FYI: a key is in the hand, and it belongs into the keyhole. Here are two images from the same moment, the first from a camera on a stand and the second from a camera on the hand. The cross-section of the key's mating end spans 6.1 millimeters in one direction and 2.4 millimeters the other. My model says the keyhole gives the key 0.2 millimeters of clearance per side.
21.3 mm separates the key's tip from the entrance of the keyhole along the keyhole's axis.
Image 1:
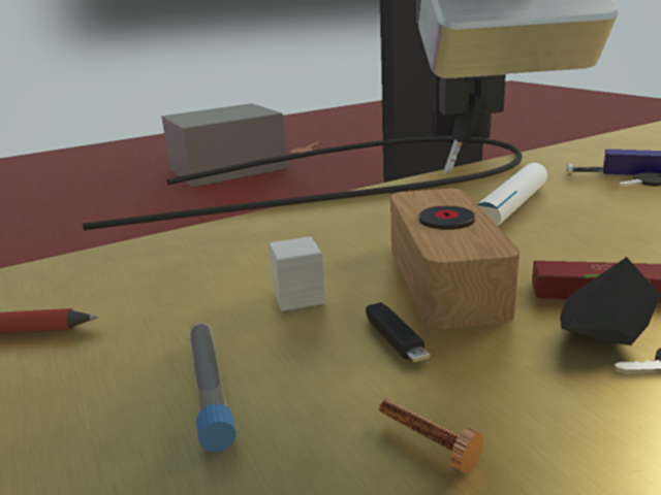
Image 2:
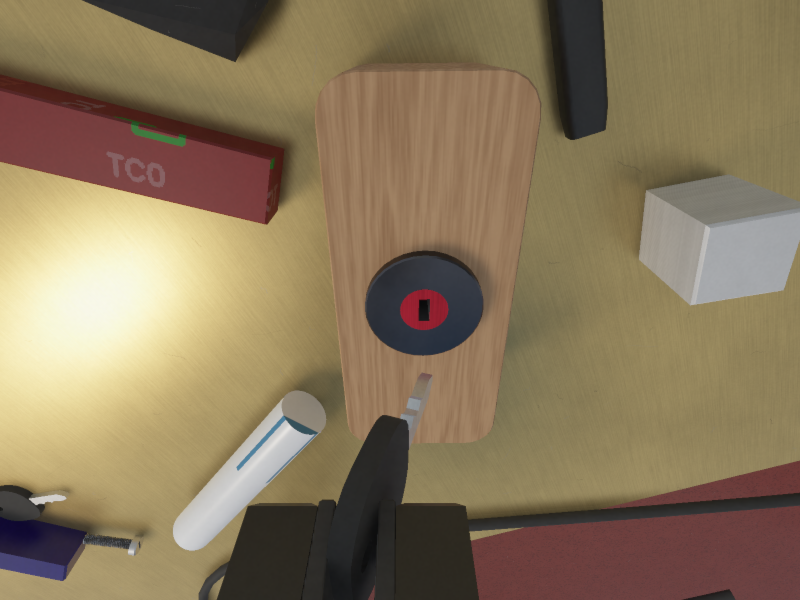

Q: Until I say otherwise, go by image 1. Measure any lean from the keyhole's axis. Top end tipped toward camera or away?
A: away
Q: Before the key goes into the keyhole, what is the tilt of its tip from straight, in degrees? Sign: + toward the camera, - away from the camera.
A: +4°
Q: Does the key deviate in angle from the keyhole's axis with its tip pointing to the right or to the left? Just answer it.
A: left
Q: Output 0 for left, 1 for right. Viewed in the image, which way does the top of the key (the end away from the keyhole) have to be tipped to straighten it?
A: 0
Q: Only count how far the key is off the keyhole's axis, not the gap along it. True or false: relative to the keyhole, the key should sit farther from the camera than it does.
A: False
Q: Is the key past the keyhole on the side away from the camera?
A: Yes
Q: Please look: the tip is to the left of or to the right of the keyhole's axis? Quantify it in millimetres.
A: left, 0.4 mm
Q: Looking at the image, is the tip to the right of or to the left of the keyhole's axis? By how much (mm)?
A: left, 0.4 mm
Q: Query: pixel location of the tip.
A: [446, 174]
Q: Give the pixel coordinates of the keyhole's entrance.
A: [446, 214]
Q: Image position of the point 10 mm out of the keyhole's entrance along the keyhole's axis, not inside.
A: [447, 196]
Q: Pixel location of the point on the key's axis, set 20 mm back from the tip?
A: [459, 138]
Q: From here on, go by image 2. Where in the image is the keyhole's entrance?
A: [424, 310]
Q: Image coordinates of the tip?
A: [427, 377]
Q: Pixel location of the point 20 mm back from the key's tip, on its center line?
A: [397, 450]
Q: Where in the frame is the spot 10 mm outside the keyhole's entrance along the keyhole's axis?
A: [426, 333]
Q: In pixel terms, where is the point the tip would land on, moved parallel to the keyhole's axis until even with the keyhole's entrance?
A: [422, 320]
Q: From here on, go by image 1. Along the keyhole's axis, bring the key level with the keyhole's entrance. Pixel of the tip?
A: [446, 212]
